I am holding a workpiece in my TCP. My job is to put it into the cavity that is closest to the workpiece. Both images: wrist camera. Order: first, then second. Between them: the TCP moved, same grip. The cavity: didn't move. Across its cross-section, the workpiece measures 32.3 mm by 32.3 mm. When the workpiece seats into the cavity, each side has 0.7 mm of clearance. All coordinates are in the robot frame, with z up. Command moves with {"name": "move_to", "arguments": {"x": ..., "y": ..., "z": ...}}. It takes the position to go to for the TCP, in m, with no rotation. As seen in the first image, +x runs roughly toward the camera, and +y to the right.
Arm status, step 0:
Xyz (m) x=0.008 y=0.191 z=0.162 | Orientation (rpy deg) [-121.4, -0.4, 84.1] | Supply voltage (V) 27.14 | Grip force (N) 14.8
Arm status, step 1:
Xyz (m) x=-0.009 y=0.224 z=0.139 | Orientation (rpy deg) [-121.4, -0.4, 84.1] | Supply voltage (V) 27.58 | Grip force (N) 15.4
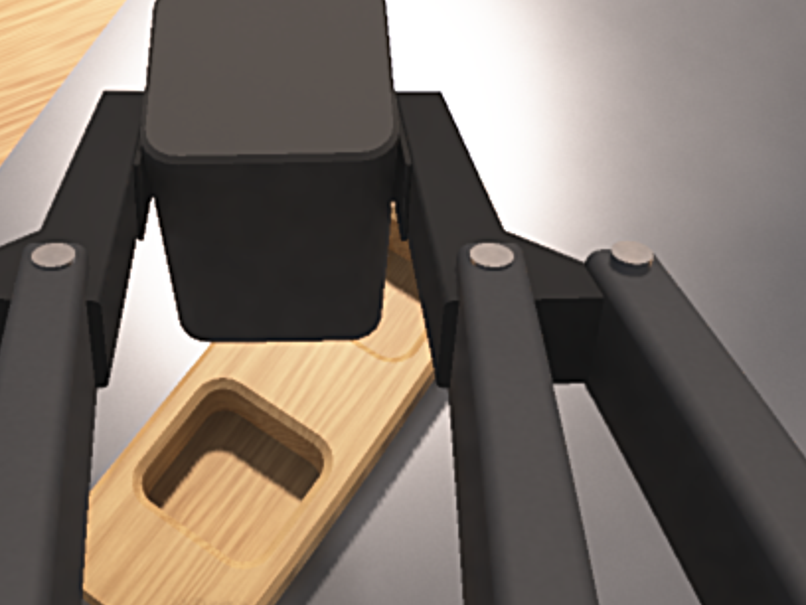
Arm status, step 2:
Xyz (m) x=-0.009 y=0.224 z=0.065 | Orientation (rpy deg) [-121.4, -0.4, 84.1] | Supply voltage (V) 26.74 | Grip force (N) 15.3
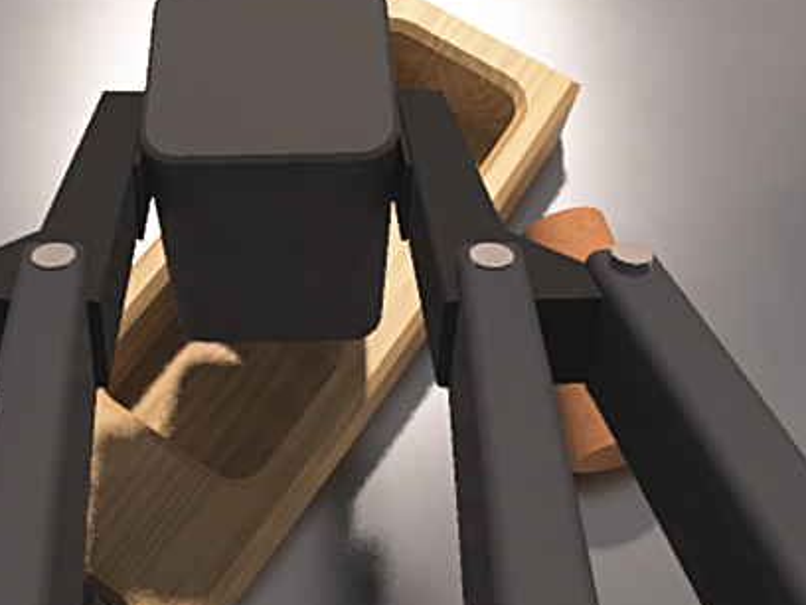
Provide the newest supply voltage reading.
26.74 V

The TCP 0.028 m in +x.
{"name": "move_to", "arguments": {"x": 0.019, "y": 0.224, "z": 0.065}}

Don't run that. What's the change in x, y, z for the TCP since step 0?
x=-0.017 y=0.033 z=-0.097
